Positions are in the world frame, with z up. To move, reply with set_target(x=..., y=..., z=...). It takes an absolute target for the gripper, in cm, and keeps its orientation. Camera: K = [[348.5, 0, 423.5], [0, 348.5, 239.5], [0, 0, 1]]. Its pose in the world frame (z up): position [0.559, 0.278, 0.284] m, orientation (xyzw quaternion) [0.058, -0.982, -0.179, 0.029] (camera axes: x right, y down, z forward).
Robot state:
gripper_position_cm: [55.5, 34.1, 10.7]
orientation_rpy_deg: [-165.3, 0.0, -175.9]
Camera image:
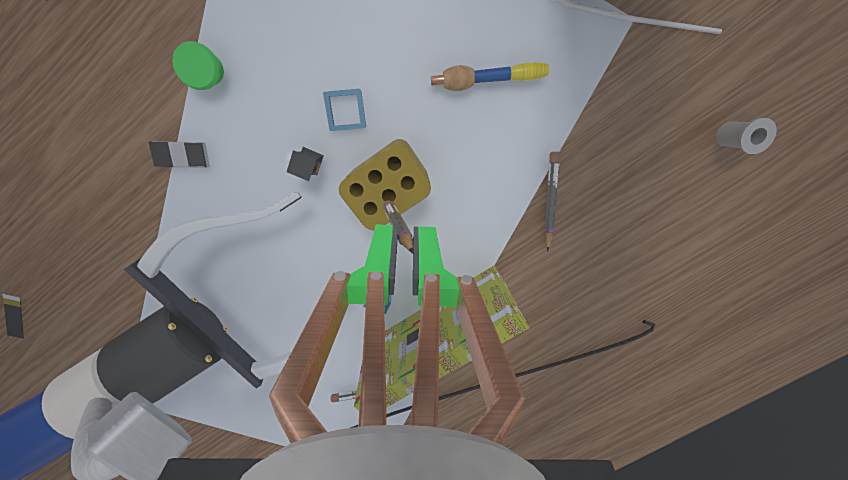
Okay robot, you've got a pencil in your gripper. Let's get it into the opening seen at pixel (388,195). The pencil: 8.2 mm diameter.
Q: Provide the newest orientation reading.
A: [-165.3, 0.0, -175.9]

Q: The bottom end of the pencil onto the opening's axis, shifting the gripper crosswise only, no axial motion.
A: set_target(x=55.5, y=33.4, z=10.7)
